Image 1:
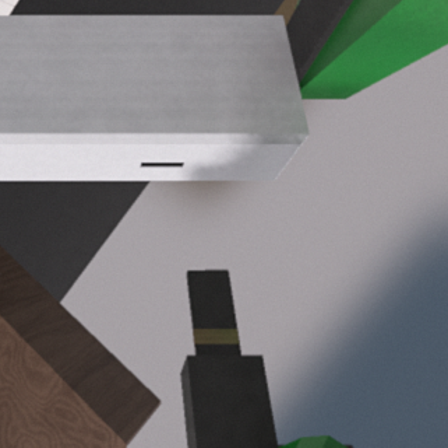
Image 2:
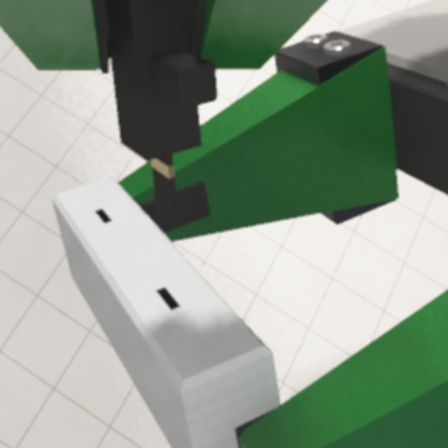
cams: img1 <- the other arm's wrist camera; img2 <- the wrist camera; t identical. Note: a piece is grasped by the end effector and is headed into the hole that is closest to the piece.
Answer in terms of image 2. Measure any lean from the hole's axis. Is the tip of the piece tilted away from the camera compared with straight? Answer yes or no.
no
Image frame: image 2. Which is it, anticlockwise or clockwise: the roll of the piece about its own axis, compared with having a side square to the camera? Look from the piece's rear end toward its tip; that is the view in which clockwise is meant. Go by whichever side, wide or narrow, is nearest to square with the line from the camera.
anticlockwise
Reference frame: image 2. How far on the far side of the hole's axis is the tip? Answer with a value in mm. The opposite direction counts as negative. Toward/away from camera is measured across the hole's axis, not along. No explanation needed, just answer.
-3.3
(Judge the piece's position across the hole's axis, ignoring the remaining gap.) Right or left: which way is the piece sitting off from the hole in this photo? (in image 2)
right
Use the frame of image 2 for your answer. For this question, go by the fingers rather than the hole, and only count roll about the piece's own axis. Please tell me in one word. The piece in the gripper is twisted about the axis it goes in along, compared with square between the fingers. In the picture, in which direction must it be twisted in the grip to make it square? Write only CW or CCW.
CW
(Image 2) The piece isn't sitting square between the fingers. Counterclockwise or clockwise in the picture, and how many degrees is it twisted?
Counterclockwise, 25°
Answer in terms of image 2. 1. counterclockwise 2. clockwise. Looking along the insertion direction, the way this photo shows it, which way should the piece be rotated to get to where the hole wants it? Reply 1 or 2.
2
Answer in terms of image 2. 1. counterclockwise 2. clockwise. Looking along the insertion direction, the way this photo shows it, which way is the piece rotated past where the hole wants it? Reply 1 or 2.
1
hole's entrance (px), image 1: (161, 165)
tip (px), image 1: (207, 271)
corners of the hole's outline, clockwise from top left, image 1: (142, 163), (182, 163), (181, 166), (141, 166)
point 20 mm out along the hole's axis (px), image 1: (178, 332)
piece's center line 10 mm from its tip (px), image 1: (219, 363)
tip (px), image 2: (167, 220)
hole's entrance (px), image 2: (167, 298)
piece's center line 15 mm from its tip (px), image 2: (156, 105)
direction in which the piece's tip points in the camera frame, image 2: [0.10, 0.95, 0.31]
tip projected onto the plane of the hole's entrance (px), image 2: (185, 310)
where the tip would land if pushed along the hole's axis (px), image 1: (193, 161)
